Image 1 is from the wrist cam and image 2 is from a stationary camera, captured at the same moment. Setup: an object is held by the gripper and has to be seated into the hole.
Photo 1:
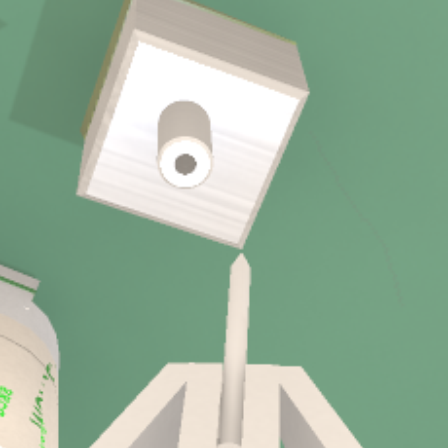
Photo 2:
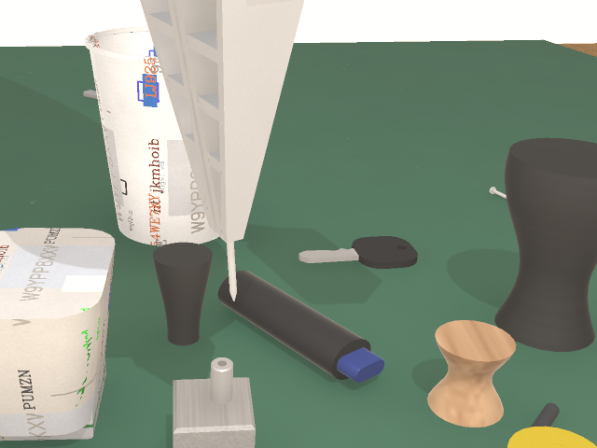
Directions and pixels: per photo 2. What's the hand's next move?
Swing the object's back end 4.6° right and 2.8° to the near side, pivoting on its tip. Move the object 2.7 mm left and 4.2 mm to the far side. Then guide it straight in.
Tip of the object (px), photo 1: (241, 254)
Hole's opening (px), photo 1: (185, 164)
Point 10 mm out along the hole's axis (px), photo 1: (186, 202)
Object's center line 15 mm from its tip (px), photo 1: (236, 345)
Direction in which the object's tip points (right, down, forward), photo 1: [0.04, -0.57, 0.82]
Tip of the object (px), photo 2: (233, 301)
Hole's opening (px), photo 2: (222, 363)
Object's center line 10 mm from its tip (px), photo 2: (231, 266)
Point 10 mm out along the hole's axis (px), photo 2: (222, 333)
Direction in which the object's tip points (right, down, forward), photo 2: [0.02, 0.90, 0.44]
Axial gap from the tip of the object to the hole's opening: 23.0 mm
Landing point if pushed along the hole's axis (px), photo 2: (231, 373)
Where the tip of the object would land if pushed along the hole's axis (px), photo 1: (231, 158)
